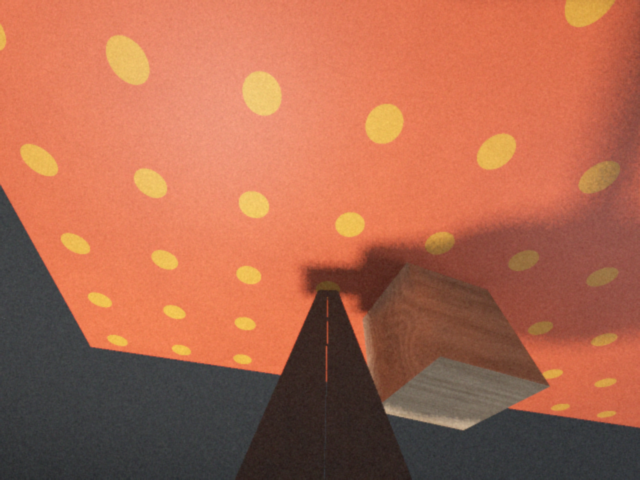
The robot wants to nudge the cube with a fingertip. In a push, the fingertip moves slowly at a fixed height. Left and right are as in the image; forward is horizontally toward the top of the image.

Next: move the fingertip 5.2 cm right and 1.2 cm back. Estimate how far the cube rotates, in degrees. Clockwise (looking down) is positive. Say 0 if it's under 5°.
29
